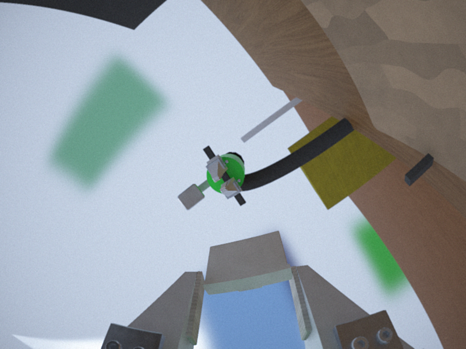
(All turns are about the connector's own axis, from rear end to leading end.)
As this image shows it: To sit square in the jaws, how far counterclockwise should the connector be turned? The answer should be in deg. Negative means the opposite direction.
-13
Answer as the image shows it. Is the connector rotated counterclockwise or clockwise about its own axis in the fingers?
Counterclockwise
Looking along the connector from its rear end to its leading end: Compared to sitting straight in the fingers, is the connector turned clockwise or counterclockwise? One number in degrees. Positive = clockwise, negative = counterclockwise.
-13
